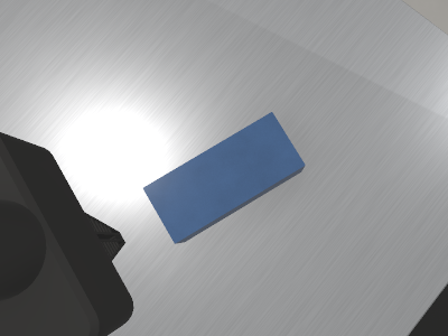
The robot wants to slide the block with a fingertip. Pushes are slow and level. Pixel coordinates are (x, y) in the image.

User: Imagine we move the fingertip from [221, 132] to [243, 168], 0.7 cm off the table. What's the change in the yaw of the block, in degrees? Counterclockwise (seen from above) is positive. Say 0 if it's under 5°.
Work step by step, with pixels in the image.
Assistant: In the image, it goes mostly down.
The center of mass is at [226, 179].
The push's line passes right of the center of mass.
Pushing down, right of the center of mass, turns it clockwise.
Answer: -25
